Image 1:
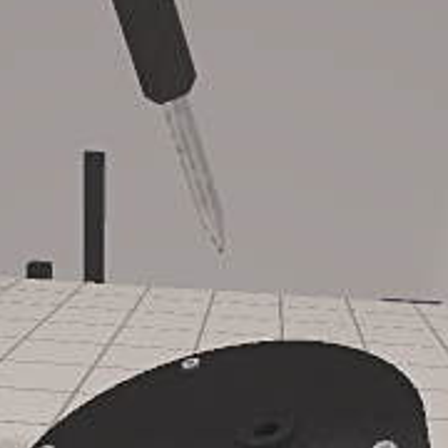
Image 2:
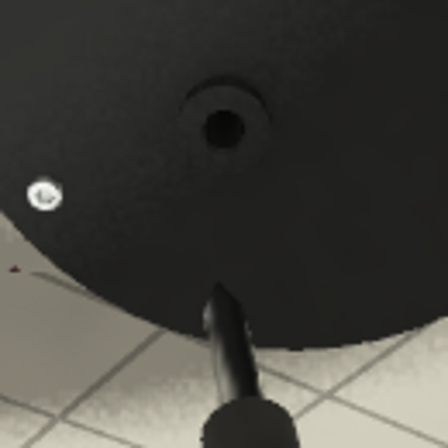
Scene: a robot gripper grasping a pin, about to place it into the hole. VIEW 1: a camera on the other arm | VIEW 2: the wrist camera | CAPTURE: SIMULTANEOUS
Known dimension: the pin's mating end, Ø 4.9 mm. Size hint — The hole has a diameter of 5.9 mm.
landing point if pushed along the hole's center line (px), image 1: (270, 426)
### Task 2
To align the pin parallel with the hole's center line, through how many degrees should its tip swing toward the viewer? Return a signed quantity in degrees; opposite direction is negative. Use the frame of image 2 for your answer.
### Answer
-0.9
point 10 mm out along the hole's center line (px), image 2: (223, 161)
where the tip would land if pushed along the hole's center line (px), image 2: (220, 137)
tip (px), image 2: (218, 284)
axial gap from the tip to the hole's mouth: 42.1 mm
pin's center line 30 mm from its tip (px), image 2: (246, 427)
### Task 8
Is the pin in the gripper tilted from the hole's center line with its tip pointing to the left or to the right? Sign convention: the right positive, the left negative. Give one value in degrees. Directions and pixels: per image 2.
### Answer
-6.2
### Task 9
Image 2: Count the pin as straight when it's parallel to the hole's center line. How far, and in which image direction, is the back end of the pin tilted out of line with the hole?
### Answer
6.2° to the right
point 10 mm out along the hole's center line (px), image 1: (255, 391)
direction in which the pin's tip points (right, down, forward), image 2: [-0.17, -0.66, 0.73]
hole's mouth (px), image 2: (224, 131)
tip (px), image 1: (223, 253)
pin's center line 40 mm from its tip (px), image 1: (155, 37)
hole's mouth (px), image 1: (265, 428)
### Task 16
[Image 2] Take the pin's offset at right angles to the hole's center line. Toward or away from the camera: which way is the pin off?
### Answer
Away from the camera
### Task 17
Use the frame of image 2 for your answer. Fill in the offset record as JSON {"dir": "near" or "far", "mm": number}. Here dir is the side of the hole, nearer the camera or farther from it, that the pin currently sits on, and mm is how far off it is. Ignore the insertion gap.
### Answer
{"dir": "far", "mm": 1.0}
